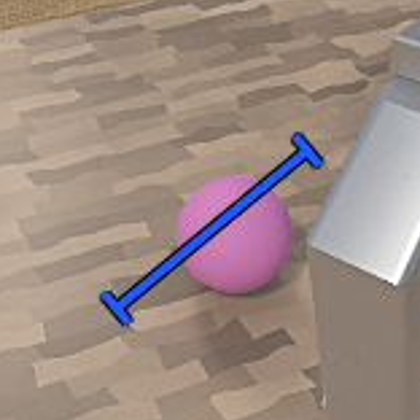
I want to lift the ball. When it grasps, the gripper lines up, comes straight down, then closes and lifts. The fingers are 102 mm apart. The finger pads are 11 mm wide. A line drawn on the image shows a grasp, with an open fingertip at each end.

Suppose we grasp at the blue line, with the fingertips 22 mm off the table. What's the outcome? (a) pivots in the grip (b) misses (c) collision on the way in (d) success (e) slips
d
